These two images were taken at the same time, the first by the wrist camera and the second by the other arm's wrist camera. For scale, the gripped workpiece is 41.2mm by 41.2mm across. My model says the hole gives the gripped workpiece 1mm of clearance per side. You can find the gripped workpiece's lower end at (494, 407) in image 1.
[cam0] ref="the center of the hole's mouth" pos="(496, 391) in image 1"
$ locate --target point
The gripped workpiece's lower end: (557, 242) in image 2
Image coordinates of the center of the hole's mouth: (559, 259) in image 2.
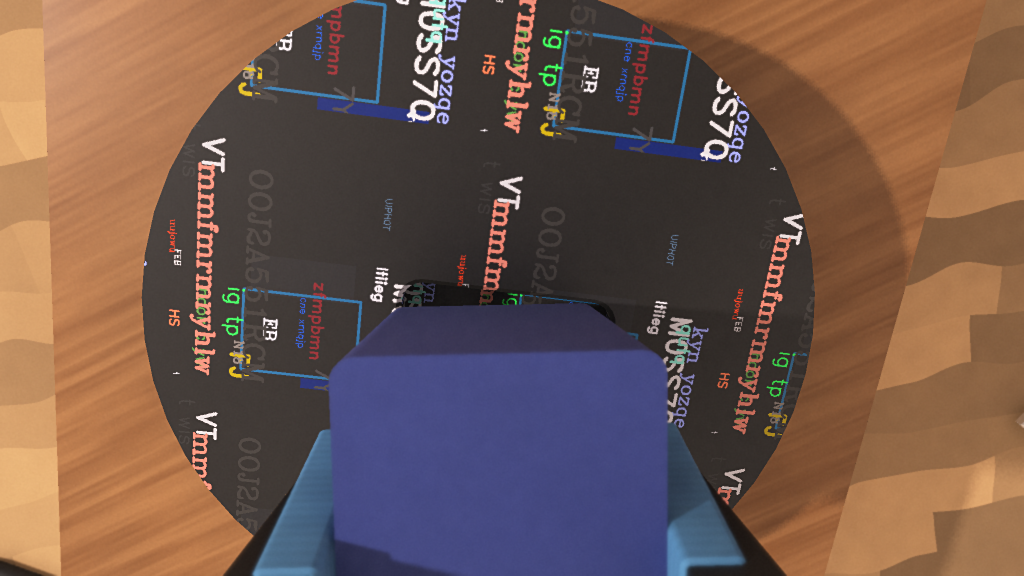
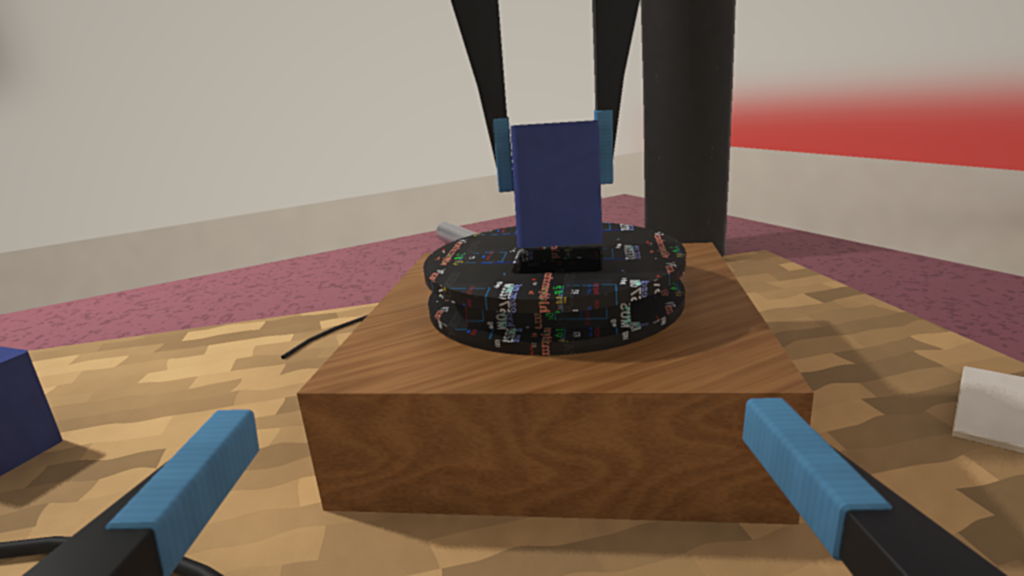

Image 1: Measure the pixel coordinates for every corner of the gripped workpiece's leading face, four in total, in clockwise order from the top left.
(387, 307), (596, 302), (598, 504), (394, 511)
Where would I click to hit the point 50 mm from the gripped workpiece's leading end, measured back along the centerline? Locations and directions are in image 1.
(500, 497)
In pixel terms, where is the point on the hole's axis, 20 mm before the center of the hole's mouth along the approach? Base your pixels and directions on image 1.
(496, 435)
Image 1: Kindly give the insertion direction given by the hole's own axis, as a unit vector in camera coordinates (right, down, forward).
[-0.03, -0.27, 0.96]
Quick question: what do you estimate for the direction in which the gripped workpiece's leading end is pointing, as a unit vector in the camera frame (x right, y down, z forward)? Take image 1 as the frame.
[-0.04, -0.08, 1.00]
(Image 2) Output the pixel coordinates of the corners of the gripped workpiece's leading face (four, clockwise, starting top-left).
(517, 241), (592, 237), (603, 243), (517, 248)
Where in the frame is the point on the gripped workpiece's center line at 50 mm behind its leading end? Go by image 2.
(552, 142)
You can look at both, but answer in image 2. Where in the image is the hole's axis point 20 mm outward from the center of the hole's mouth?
(557, 221)
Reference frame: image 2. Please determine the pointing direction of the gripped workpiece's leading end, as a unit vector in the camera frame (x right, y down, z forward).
[0.06, 0.99, 0.16]
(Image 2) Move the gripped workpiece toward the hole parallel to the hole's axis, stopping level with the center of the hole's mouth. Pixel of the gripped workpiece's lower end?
(558, 258)
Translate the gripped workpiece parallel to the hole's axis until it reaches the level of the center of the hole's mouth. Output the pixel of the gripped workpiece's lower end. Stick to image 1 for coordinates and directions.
(494, 389)
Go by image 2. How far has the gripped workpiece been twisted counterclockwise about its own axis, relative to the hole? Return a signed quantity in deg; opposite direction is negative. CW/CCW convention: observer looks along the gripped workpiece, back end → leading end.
8.2
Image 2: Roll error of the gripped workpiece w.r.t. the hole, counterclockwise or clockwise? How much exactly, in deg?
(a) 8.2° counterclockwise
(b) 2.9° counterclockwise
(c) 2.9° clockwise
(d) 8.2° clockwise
a
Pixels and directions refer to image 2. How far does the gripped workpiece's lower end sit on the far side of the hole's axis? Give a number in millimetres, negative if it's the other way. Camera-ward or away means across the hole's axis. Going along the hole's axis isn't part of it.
0.4
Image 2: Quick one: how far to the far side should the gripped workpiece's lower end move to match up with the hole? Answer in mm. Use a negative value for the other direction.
-0.4
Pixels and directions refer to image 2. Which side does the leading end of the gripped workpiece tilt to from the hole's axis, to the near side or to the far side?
near side
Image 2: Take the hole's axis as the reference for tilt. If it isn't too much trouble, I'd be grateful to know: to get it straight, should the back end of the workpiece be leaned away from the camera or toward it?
Toward
